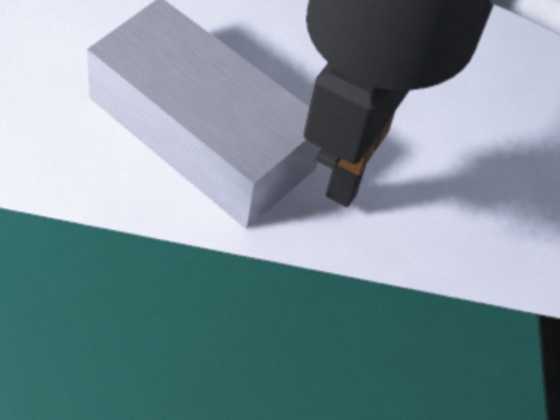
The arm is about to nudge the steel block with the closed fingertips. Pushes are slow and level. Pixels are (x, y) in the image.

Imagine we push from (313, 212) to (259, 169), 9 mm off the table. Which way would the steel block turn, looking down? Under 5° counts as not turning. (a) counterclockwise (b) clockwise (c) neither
c
